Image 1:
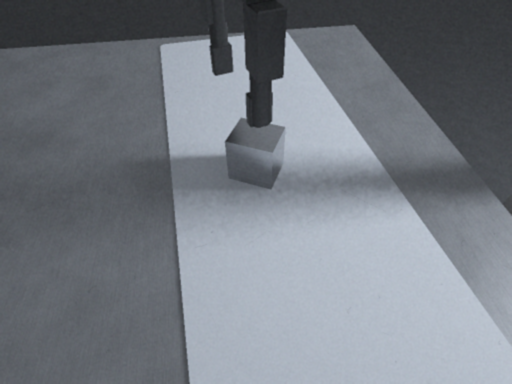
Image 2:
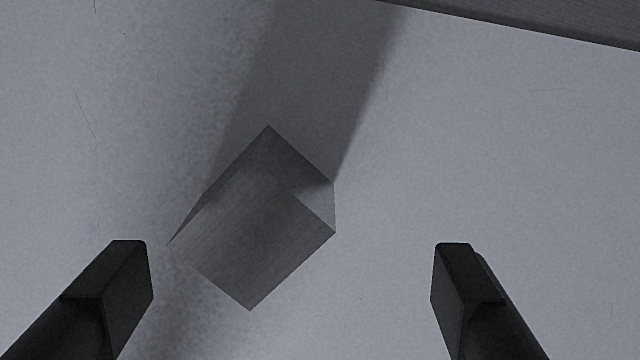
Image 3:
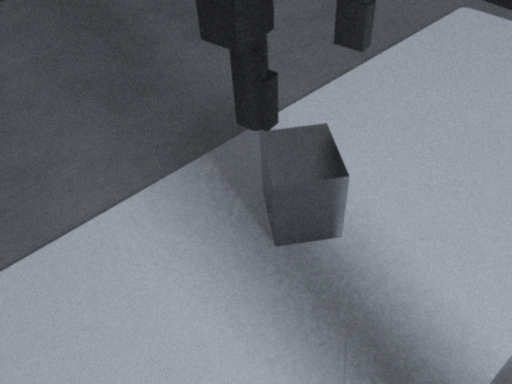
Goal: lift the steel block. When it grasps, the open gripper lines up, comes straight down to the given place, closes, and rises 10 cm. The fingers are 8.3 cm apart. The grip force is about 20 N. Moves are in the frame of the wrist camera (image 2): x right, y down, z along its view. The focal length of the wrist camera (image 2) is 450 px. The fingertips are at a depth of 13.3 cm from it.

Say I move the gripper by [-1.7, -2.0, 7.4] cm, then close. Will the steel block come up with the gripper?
Yes.

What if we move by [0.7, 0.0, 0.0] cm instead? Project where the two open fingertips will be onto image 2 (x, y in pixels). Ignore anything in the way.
[174, 270] and [456, 273]

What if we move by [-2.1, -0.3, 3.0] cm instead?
[124, 245] and [353, 247]

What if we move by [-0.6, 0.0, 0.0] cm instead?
[129, 270] and [410, 273]

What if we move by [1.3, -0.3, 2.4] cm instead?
[214, 248] and [452, 250]
